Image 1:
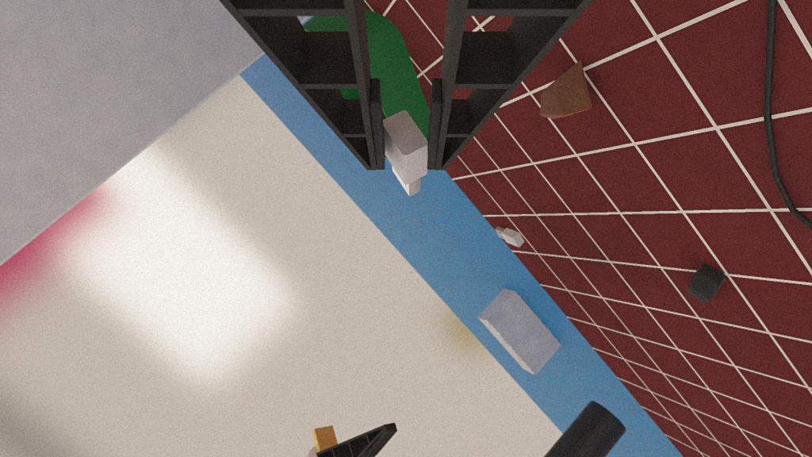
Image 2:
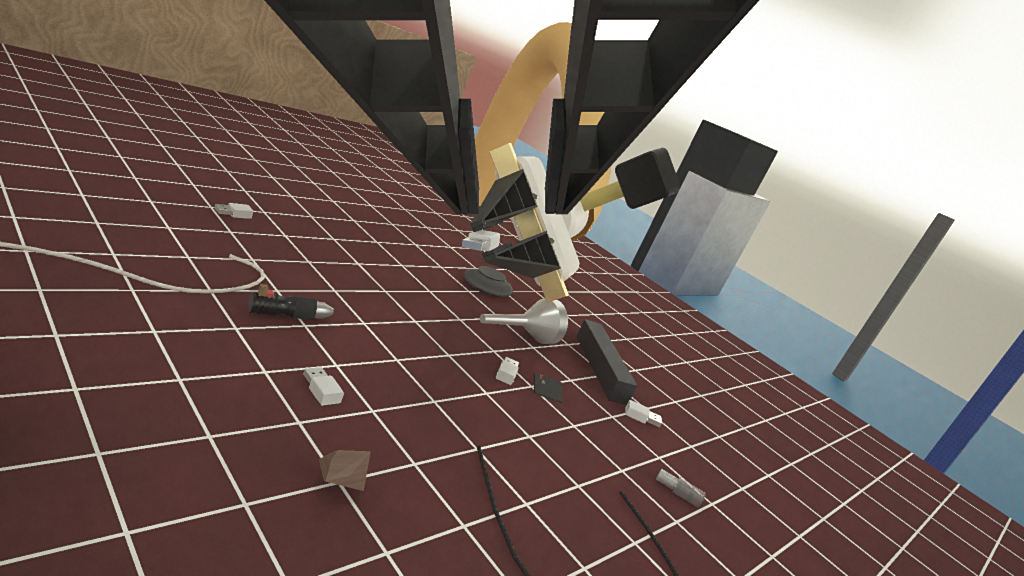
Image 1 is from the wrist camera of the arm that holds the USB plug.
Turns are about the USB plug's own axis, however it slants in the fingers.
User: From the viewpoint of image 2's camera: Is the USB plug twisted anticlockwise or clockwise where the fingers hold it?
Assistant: Clockwise

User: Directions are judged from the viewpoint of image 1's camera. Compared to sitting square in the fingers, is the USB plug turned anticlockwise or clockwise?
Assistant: Anticlockwise

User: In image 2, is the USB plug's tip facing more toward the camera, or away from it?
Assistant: Toward
